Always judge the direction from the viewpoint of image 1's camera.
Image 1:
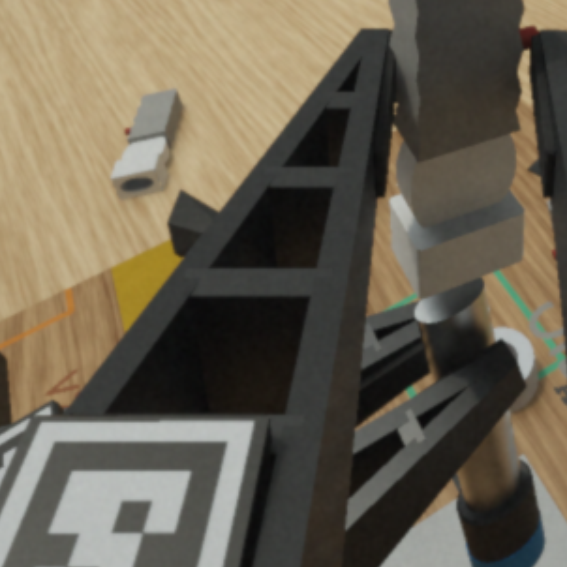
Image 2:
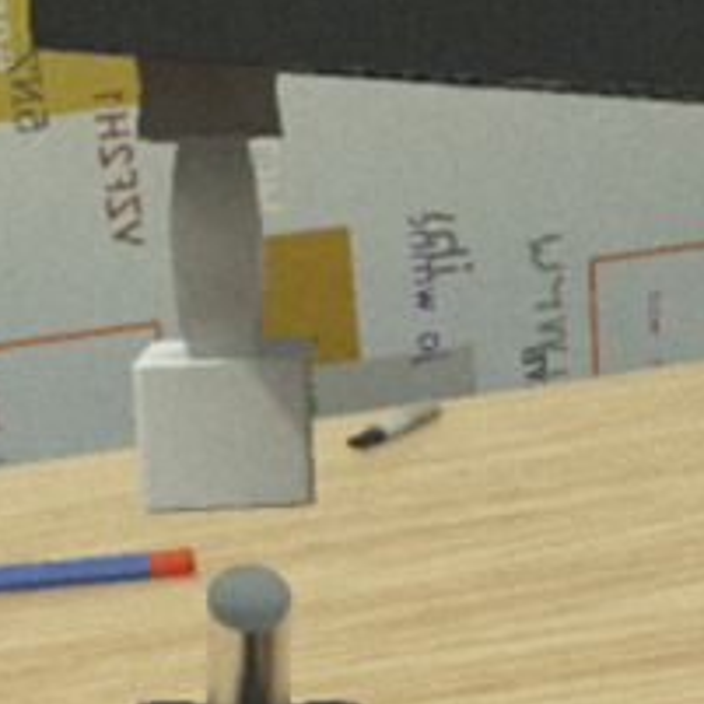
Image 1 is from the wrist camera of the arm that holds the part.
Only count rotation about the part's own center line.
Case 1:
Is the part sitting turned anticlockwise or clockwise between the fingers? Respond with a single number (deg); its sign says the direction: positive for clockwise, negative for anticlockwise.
-25
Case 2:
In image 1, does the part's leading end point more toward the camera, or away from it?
Away
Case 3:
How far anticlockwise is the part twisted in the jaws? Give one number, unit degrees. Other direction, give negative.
25
